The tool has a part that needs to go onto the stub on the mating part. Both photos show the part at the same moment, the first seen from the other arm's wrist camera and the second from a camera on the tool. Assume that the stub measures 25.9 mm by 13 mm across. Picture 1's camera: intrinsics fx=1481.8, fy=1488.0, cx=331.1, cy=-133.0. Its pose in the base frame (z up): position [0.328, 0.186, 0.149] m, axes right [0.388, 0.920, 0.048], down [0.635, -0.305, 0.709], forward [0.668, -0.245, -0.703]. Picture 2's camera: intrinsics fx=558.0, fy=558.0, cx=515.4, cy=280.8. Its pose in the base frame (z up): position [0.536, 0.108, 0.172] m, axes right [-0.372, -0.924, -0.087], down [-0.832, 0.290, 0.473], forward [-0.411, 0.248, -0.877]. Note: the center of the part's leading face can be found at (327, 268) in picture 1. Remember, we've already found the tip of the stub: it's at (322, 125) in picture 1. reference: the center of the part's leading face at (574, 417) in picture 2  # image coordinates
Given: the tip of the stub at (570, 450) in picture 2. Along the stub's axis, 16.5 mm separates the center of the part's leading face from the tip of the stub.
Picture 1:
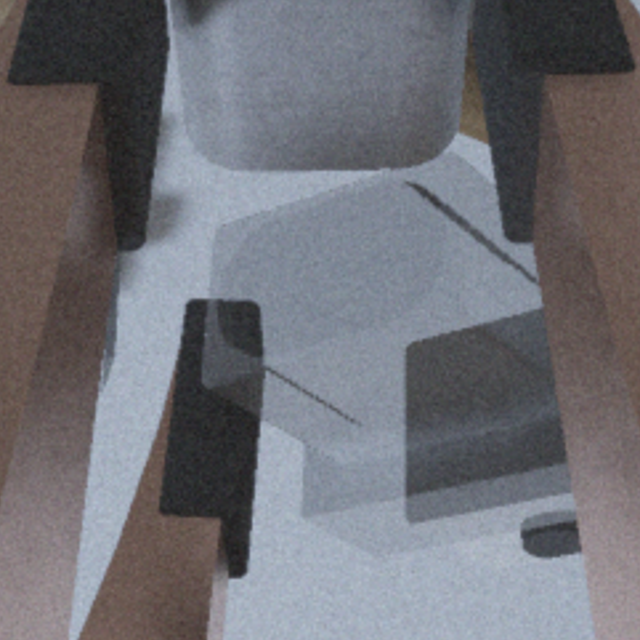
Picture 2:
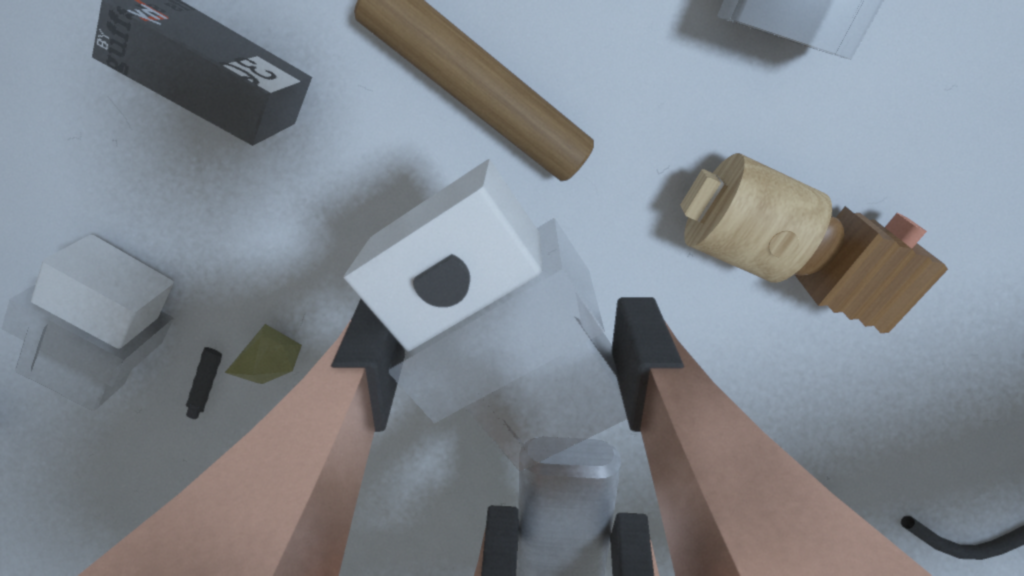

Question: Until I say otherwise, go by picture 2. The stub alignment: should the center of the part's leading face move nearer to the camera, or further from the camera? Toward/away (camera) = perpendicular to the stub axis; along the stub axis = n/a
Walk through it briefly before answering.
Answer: Picture 2: leading end at (574, 417), stub at (570, 450)
Picture 1: leading end at (327, 268), stub at (322, 125)
Let g be the gap along the axis, d the offset away from picture 2's camera, and s the offset to the right in picture 2
s ≈ 0.2 mm
In picture 2 it looks 7.5 mm out along the axis: 0.69 g + 0.72 d = 7.5
In picture 1 it looks 14.0 mm out along the axis: 0.59 g - 0.8 d + 0.07 s = 14.0
Solving: g = 16.5 mm, d = -5.3 mm
Answer: Further
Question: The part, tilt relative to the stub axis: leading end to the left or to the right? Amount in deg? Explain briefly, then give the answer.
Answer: Leading end at (574, 417)
50 mm back along its center line: (445, 249)
If it were straight, that would be at (590, 216)
The difference has a component of 144.3 px to the left
At about 5.14 px/mm, that's 144.3 / 5.14 = 28.1 mm
Its back end leans asin(28.1 / 50) = 34° that way, so its leading end points to the right
Answer: Right, 34°
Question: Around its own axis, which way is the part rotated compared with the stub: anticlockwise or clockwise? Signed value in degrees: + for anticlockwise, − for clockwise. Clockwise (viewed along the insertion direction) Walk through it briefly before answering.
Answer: Across its leading end, its midline runs from (518, 445) to (633, 387)
Matched to the stub, that would run from (518, 442) to (634, 390)
So it's rolled about 4° anticlockwise
Answer: +4
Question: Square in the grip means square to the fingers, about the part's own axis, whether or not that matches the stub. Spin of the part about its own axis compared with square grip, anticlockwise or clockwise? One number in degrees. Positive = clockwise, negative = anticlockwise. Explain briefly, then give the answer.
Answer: Across its leading end, its midline runs from (518, 445) to (633, 387)
Square in the fingers, that would run from (518, 446) to (633, 386)
So it's rolled about 2° clockwise
Answer: +2
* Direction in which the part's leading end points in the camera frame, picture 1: [-0.57, -0.56, -0.60]
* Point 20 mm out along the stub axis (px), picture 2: (575, 390)
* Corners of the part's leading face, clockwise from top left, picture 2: (518, 420), (626, 364), (641, 413), (518, 473)
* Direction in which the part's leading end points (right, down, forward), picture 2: [0.55, 0.76, 0.35]
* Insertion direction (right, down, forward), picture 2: [-0.01, 0.87, 0.50]
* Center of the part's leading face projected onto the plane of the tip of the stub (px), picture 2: (570, 467)
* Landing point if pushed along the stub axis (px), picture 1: (326, 172)
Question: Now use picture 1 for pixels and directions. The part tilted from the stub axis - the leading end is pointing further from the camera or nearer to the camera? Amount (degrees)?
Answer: Nearer, 3°
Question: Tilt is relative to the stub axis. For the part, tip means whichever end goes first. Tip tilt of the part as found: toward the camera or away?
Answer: As found, the tip is tilted 3° toward the camera.
